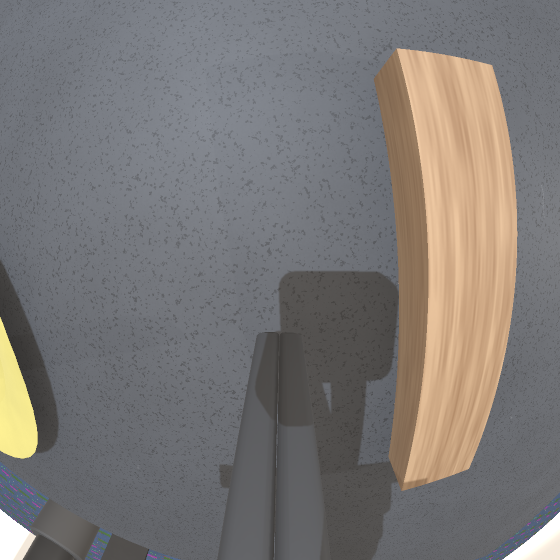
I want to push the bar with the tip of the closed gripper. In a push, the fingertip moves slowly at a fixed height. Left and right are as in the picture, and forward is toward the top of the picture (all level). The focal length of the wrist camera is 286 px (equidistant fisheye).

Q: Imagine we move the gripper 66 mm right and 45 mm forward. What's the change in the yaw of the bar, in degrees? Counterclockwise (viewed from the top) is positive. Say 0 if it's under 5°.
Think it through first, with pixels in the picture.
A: The push goes from (279, 341) to (475, 208).
In the picture, it goes mostly right.
The center of mass is at (455, 309). Projected to the push's height, it's at (463, 314).
The push's line passes above the center of mass.
Pushing right, above the center of mass, turns it clockwise.
Answer: -19

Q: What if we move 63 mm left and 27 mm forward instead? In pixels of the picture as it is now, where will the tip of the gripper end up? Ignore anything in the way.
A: (96, 261)

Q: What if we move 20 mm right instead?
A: (341, 340)

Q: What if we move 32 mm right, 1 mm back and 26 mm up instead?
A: (402, 388)

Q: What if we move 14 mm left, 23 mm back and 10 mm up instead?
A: (235, 414)
